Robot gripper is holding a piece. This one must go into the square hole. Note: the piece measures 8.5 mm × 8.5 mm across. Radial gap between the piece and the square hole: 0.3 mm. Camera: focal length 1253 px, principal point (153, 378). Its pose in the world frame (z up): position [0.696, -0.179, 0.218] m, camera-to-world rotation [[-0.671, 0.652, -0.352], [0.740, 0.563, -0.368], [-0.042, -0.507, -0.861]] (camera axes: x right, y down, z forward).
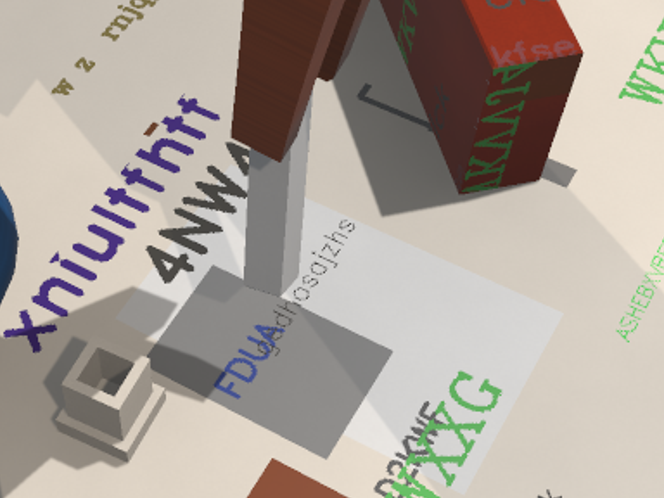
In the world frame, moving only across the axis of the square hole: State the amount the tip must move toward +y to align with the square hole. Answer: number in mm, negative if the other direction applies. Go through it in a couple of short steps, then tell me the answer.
Move to the right ≈ -35.0 mm, along [-0.68, 0.73, 0.00]
Move further from the camera ≈ -13.7 mm, along [-0.73, -0.68, 0.00]
y: -35.0 × 0.73 + -13.7 × -0.68 = -16.2 mm
Answer: -16.2

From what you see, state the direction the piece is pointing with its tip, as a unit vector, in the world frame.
[0.28, 0.21, -0.93]

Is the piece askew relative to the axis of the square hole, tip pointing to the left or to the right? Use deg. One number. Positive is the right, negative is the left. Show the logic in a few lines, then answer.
Tip at (270, 282)
20 mm back along its center line: (276, 198)
If it were straight, that would be at (274, 223)
The difference has a component of 3.9 px to the right
At about 5.14 px/mm, that's 3.9 / 5.14 = 0.8 mm
Its tail end leans asin(0.8 / 20) = 2° that way, so its tip points to the left
Answer: -2

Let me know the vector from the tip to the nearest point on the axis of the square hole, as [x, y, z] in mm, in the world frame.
[33.9, -16.2, 0.0]

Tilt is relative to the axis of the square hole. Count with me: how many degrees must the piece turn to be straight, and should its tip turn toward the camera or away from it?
21 degrees, away from the camera.

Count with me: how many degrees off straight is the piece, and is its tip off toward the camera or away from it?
21 degrees, toward the camera.

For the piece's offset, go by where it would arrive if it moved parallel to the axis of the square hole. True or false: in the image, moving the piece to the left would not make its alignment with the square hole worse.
True

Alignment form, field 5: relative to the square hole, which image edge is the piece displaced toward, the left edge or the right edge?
Right edge

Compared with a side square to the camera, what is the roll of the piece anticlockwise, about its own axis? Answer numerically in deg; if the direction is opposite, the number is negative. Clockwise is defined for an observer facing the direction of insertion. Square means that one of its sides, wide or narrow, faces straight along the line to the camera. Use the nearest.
-24

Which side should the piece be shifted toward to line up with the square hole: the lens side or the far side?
the lens side

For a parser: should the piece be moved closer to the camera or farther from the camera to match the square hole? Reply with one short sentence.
It should be moved closer to the camera.

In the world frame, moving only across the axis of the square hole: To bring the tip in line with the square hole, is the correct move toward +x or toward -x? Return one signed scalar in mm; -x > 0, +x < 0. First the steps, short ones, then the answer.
Move to the right ≈ -35.0 mm, along [-0.68, 0.73, 0.00]
Move further from the camera ≈ -13.7 mm, along [-0.73, -0.68, 0.00]
x: -35.0 × -0.68 + -13.7 × -0.73 = 33.8 mm
Answer: -33.8

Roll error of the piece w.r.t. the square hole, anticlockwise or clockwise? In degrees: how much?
2 deg clockwise
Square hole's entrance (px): (105, 371)
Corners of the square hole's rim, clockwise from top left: (97, 347), (135, 363), (114, 396), (76, 380)
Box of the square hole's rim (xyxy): [76, 347, 135, 396]
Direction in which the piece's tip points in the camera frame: [0.01, 0.78, 0.63]
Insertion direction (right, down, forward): [0.04, 0.51, 0.86]
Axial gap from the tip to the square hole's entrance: 10.5 mm
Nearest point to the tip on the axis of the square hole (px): (101, 345)
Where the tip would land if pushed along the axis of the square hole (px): (269, 310)
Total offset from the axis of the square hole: 37.6 mm
